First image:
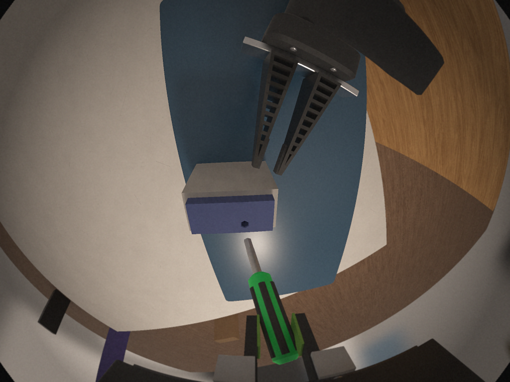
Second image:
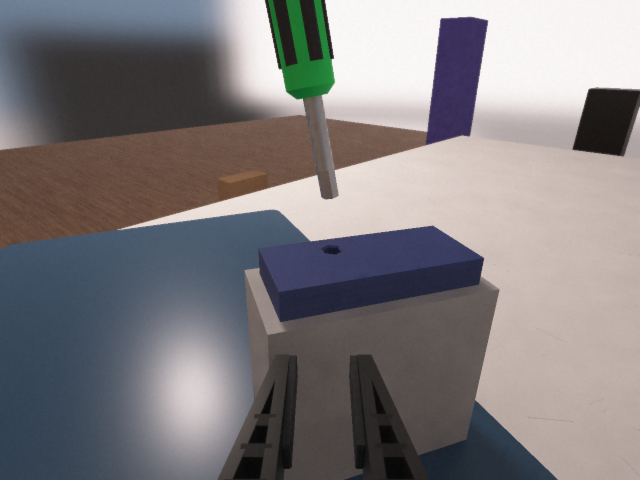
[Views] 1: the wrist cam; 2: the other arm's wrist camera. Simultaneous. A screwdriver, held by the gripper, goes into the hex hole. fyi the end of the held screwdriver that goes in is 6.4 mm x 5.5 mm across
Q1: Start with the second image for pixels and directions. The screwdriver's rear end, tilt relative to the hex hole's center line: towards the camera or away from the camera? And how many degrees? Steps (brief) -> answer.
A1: If it were straight, the screwdriver would be seen about 72° from end-on
It's seen about 76° from end-on
Its rear end leans 76 - 72 = 4° away from the camera, so its tip points towards the camera
Answer: Away, 4 deg

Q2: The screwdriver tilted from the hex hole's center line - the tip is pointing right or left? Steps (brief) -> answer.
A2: Tip at (330, 197)
50 mm back along its center line: (302, 44)
If it were straight, that would be at (333, 40)
The difference has a component of 31.2 px left
At about 3.23 px/mm, that's 31.2 / 3.23 = 9.7 mm
Its rear end leans asin(9.7 / 50) = 11° that way, so its tip points right
Answer: Right

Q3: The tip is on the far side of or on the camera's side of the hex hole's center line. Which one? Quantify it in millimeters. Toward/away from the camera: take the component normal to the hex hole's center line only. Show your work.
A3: The second image: tip at (330, 197), hex hole at (332, 249)
The first image: tip at (247, 240), hex hole at (244, 224)
Let g be the gap along the axis, d the offset away from the second image's camera, and s the offset to the right in the second image
s ≈ -1.1 mm
In the second image it looks 18.5 mm out along the axis: 0.9 g + 0.43 d = 18.5
In the first image it looks 13.1 mm out along the axis: 0.61 g + 0.73 d - 0.32 s = 13.1
Solving: g = 20.3 mm, d = 0.5 mm
Answer: Far side, 0.5 mm
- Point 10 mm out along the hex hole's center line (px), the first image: (245, 231)
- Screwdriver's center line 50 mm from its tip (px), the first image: (264, 294)
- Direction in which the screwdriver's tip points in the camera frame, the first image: [-0.25, -0.56, 0.79]
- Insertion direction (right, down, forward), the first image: [-0.10, -0.46, 0.88]
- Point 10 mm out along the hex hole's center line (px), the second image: (332, 224)
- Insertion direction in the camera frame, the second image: [-0.01, 0.91, 0.41]
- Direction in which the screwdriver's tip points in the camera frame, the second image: [0.18, 0.93, 0.33]
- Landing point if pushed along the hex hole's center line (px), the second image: (329, 248)
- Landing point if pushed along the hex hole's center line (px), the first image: (245, 224)
